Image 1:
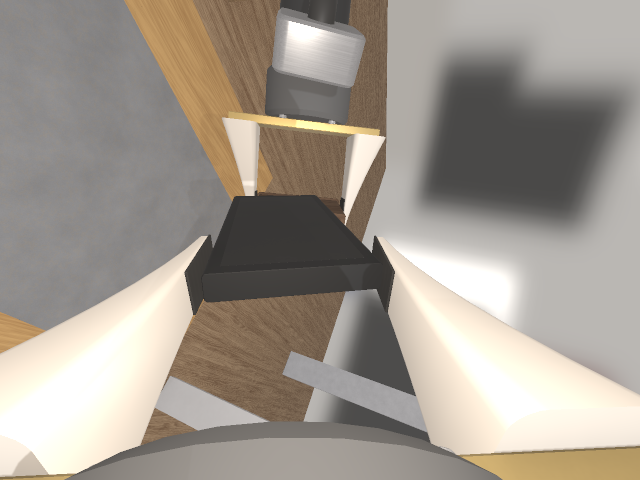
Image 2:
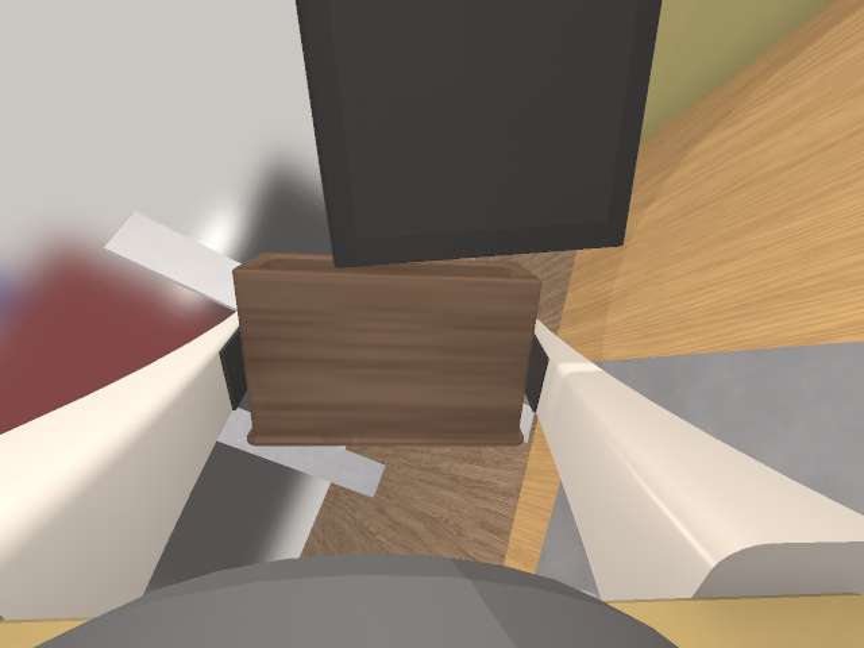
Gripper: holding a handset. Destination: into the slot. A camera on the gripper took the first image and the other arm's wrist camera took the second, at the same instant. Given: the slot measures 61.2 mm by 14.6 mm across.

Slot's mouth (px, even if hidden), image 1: (299, 224)
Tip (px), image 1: (276, 202)
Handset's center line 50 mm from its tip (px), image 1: (281, 222)
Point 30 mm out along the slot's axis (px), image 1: (300, 239)
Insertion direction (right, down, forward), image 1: [-0.10, -0.37, 0.92]
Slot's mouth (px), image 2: (393, 265)
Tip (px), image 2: (479, 251)
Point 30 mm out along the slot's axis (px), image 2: (395, 127)
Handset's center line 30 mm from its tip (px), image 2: (481, 72)
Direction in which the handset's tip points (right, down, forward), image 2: [0.04, 0.92, 0.40]
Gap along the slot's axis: 7.1 mm
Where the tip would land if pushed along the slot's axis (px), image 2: (476, 286)
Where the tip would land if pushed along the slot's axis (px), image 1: (277, 199)

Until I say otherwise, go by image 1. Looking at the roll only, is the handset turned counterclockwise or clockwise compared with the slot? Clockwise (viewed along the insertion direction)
Counterclockwise

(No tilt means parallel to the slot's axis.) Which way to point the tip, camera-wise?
Toward the camera.

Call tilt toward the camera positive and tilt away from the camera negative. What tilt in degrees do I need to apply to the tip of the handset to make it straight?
+3°

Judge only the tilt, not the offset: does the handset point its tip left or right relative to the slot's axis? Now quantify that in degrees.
Left, 6 deg

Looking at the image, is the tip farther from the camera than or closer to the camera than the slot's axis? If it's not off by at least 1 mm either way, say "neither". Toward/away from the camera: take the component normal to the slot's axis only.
Closer
